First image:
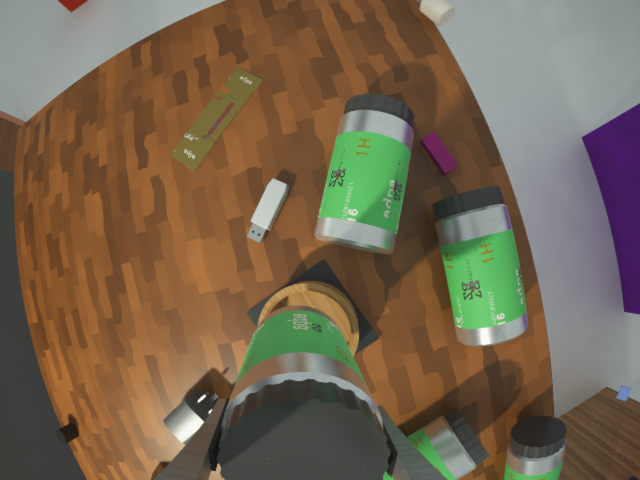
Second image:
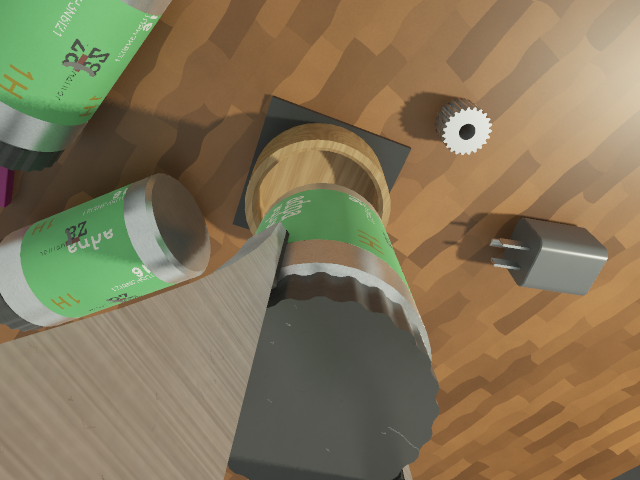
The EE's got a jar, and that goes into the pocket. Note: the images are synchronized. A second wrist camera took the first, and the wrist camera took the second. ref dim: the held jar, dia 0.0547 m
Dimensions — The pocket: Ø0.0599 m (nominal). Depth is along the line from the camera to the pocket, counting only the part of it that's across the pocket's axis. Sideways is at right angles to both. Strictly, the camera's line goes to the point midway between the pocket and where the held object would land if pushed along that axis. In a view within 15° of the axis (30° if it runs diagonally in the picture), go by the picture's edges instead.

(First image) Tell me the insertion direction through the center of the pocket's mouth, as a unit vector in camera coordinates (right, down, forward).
[0.09, 0.07, 0.99]
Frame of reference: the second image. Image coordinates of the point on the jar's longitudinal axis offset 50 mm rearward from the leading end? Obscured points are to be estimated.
(319, 297)
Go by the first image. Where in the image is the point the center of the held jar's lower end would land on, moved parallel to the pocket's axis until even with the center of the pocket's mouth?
(305, 336)
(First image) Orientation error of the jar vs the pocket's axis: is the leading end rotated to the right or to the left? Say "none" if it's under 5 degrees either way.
Left
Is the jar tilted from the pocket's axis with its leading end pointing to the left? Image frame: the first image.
Yes
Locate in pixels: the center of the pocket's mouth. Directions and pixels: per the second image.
(317, 210)
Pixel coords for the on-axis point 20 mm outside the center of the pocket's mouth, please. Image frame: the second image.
(317, 230)
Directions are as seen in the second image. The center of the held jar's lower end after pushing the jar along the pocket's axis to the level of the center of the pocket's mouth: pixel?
(321, 210)
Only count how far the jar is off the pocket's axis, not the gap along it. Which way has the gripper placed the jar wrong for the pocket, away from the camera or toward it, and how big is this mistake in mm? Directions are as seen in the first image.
Away from the camera, 1.8 mm.
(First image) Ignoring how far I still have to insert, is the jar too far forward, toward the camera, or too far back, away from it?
It's too far back.
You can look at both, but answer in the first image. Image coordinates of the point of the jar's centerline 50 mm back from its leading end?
(299, 389)
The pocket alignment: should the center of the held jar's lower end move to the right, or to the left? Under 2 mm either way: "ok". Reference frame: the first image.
ok
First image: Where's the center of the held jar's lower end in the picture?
(297, 348)
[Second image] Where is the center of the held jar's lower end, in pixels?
(321, 245)
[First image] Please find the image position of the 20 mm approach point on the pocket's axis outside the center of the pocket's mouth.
(302, 341)
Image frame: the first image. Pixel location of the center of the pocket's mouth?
(307, 334)
